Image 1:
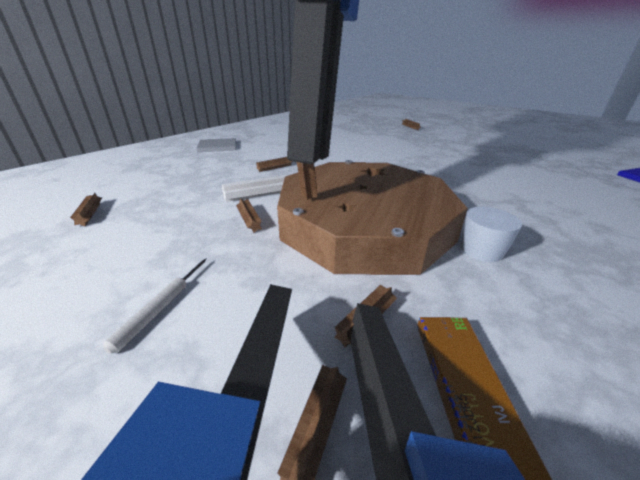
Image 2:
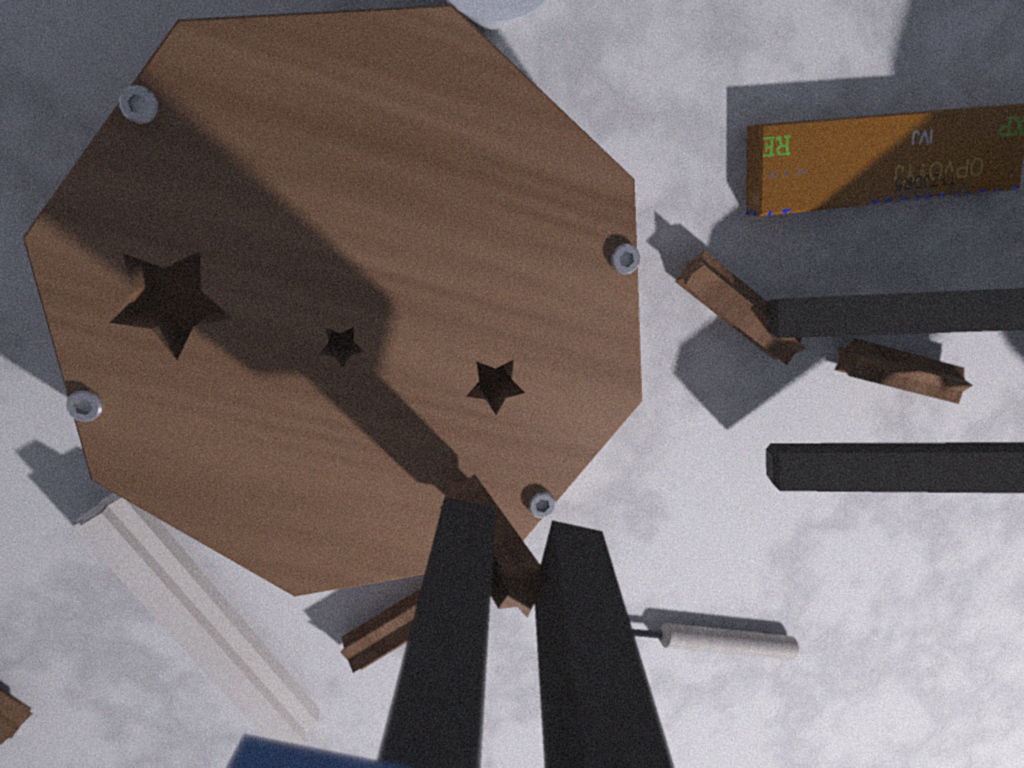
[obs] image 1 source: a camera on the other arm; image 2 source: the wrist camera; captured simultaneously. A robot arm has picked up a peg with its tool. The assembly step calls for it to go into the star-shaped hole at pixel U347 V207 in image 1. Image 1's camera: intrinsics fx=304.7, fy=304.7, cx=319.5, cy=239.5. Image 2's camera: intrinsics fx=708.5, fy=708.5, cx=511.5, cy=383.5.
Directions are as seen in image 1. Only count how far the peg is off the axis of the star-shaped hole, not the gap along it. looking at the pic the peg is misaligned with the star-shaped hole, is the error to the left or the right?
to the left
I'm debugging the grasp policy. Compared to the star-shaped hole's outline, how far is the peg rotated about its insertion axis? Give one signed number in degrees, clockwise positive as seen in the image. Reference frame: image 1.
-4°
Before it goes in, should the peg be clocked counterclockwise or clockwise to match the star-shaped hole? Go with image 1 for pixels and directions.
clockwise
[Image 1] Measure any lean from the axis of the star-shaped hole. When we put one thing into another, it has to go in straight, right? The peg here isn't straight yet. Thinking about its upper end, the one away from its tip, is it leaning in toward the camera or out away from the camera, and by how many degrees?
In toward the camera, 11 degrees.
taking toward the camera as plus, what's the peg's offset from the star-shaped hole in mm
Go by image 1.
-9.3 mm
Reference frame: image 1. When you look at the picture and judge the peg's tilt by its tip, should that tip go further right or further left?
The tip should go further left.
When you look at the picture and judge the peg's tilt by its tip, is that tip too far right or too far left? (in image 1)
The tip is too far right.
